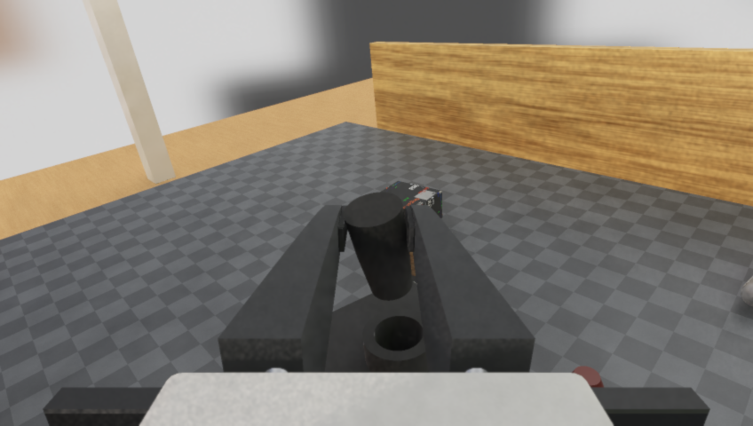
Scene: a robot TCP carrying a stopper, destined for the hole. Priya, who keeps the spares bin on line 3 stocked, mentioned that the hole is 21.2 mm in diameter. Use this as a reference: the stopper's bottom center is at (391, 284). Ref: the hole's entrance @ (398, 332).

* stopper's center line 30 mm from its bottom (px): (377, 228)
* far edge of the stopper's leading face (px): (390, 270)
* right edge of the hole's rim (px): (423, 330)
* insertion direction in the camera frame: [0.09, 0.88, 0.46]
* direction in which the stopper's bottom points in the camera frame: [0.20, 0.81, 0.55]
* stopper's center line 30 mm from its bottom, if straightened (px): (385, 222)
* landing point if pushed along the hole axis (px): (395, 325)
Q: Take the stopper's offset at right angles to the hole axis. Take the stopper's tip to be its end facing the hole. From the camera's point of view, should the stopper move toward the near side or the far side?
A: Toward the near side.
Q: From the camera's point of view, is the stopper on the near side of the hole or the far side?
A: The far side.
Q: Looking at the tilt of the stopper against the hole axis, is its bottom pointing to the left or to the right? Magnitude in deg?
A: right, 6°
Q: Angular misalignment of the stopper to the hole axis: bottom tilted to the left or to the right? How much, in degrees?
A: right, 6°
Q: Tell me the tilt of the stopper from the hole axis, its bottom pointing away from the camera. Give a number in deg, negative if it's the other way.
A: 6
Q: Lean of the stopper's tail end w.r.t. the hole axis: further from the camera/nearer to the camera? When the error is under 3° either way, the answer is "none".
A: nearer
